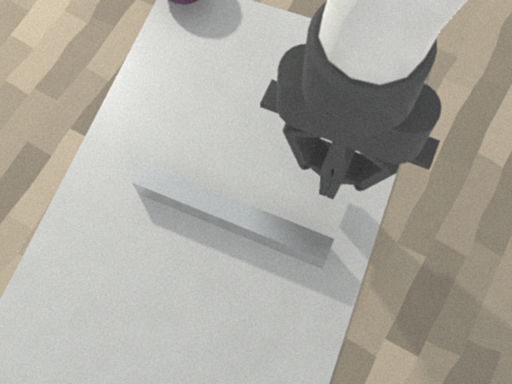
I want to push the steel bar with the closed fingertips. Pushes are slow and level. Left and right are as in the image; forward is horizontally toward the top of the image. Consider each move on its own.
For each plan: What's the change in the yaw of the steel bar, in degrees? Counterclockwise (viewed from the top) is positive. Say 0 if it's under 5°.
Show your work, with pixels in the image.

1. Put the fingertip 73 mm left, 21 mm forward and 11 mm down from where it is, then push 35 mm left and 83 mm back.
Center of mass: (231, 215)
Path: (235, 164) to (186, 268)
Looking along the push, its line passes 15 mm right of the center of mass.
Pushing on the right turns it counterclockwise.
Answer: 45

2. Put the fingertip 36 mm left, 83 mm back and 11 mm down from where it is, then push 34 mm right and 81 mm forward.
Center of mass: (231, 215)
Path: (284, 297) to (327, 193)
Looking along the push, its line passes 60 mm right of the center of mass.
Pushing on the right turns it counterclockwise.
Answer: 37

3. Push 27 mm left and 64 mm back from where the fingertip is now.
Center of mass: (231, 215)
Path: (331, 184) to (296, 267)
Looking along the push, its line passes 61 mm left of the center of mass.
Pushing on the left turns it clockwise.
Answer: -24

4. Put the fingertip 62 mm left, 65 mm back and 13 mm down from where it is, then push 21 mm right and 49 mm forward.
Center of mass: (231, 215)
Path: (248, 274) to (276, 210)
Looking along the push, its line passes 29 mm right of the center of mass.
Pushing on the right turns it counterclockwise.
Answer: 26

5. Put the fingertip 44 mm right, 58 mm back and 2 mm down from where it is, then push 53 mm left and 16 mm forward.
Center of mass: (231, 215)
Path: (394, 259) to (321, 238)
The line of the push goes through the center of mass.
That leaves almost no lever to turn it.
Answer: 0
